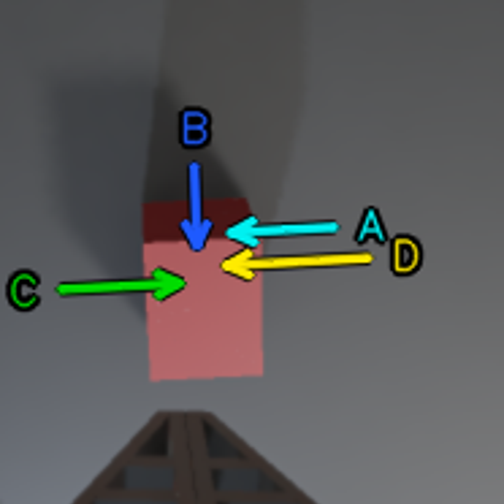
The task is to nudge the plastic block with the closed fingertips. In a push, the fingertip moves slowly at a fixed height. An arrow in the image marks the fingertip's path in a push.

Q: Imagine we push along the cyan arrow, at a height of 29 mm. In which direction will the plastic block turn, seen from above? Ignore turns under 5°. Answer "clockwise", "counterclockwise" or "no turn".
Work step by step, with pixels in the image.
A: The push goes from (334, 227) to (232, 232).
In the image, it goes mostly left.
The center of mass is at (200, 286). Projected to the push's height, it's at (202, 299).
The push's line passes above the center of mass.
Pushing left, above the center of mass, turns it counterclockwise.
Answer: counterclockwise
